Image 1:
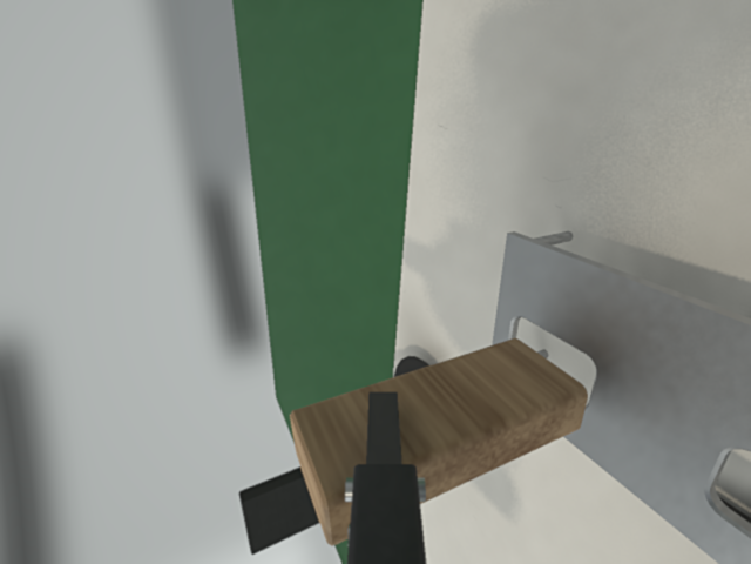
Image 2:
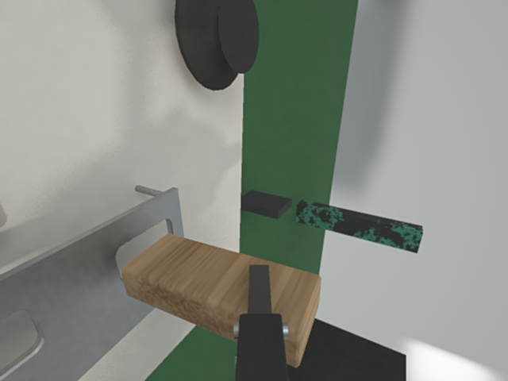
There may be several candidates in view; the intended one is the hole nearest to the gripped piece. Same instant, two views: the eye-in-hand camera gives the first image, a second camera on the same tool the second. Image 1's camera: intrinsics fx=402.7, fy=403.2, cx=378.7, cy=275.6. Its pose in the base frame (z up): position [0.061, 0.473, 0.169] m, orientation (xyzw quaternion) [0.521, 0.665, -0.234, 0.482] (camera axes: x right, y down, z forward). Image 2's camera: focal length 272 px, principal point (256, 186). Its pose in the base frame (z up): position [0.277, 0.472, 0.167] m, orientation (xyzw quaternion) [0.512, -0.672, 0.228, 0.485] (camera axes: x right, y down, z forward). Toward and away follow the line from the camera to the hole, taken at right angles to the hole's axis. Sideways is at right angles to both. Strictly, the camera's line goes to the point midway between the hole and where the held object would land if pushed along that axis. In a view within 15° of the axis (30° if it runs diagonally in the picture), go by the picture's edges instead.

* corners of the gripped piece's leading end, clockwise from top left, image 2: (120, 268), (168, 232), (173, 257), (128, 296)
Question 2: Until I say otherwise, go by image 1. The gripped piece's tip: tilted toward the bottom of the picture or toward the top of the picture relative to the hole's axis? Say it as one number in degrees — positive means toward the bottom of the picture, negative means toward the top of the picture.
1
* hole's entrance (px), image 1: (546, 360)
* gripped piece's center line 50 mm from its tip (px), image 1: (441, 420)
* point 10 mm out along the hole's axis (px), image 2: (159, 253)
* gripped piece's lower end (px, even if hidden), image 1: (544, 380)
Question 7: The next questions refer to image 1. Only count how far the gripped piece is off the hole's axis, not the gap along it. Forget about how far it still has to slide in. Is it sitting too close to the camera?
Yes
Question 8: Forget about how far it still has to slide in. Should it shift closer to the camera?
No
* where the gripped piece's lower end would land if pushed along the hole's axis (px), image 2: (136, 256)
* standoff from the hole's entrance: 11 mm
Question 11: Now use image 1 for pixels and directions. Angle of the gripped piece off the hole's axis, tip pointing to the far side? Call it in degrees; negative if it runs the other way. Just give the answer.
-3
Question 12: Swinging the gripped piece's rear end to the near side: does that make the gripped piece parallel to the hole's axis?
yes
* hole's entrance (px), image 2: (148, 248)
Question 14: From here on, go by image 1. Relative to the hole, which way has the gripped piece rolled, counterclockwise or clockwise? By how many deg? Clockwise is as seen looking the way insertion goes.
0 deg
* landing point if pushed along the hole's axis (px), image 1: (564, 372)
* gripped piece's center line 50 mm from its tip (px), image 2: (219, 286)
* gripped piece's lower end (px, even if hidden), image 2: (149, 262)
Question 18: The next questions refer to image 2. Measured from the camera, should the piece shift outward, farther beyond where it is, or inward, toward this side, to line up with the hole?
Outward
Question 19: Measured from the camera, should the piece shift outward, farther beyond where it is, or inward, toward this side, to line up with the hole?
Outward
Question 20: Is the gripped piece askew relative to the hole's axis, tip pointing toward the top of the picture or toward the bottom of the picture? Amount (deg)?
down, 3 deg
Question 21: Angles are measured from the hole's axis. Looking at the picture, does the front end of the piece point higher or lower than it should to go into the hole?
lower
